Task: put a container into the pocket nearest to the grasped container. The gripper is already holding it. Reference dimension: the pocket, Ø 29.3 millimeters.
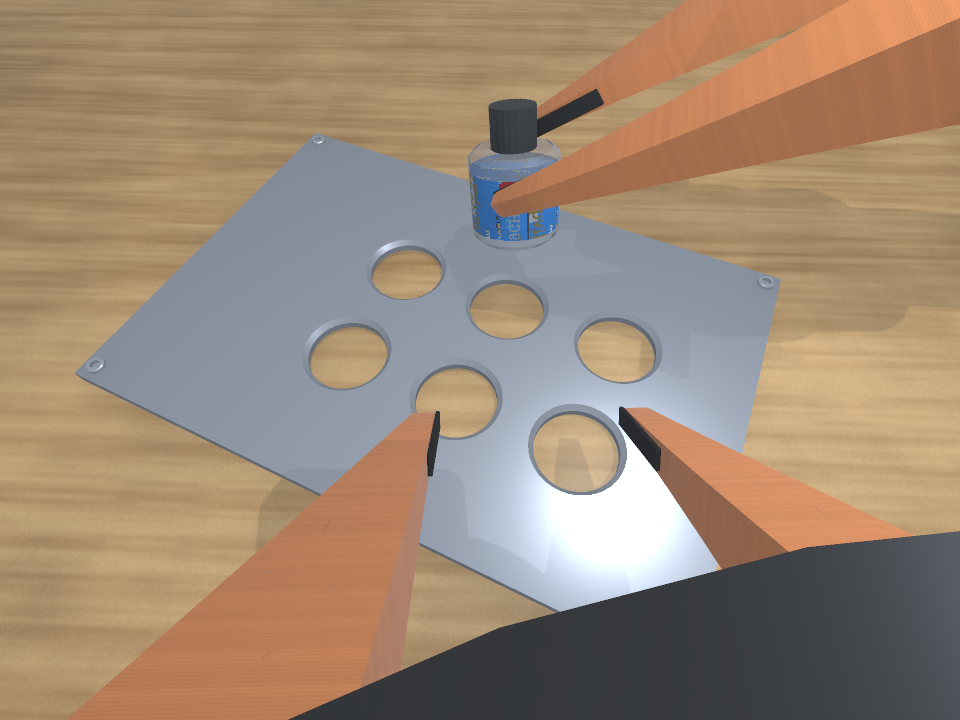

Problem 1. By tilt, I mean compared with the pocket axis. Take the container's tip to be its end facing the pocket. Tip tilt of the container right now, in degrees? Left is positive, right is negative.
-5°
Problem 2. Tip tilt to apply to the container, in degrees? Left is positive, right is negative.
+5°
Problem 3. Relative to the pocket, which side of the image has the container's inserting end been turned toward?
Right
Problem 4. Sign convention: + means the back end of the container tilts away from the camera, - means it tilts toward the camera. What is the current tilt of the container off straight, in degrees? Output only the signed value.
+20
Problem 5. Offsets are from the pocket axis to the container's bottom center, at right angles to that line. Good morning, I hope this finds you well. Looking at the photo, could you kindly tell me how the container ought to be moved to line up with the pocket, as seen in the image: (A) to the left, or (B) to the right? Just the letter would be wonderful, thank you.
A
